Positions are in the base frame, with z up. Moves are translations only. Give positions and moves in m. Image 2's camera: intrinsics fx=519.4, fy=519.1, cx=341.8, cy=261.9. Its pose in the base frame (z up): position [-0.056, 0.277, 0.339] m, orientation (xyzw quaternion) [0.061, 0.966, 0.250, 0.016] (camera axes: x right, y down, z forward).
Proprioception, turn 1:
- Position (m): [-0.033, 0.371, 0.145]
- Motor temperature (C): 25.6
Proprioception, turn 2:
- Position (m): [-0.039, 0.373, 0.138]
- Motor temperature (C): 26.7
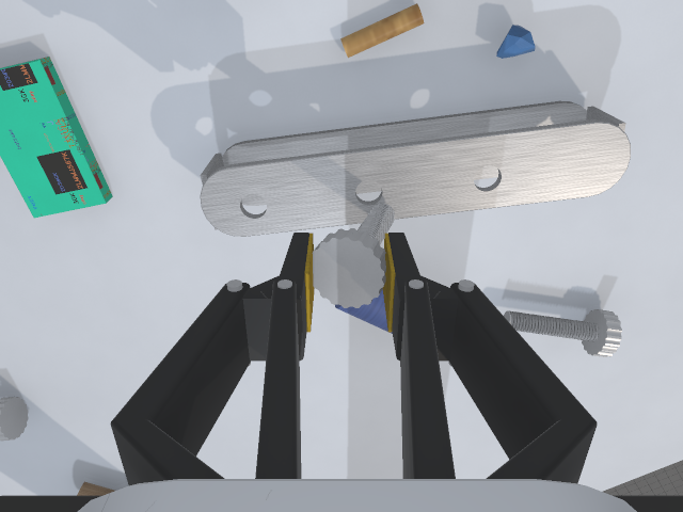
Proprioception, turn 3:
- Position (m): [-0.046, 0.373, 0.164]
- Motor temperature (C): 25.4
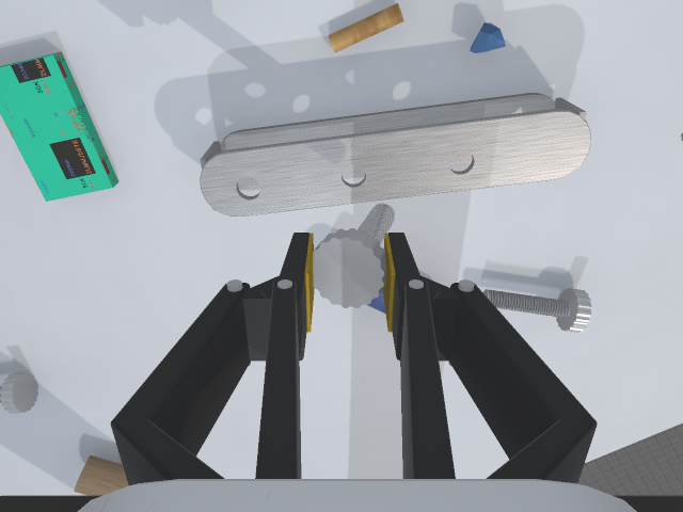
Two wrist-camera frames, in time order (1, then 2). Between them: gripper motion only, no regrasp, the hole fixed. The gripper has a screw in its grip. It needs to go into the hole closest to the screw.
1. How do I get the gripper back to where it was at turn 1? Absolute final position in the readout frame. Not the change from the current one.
[-0.033, 0.371, 0.145]
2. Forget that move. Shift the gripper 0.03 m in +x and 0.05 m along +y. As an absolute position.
[-0.016, 0.423, 0.164]
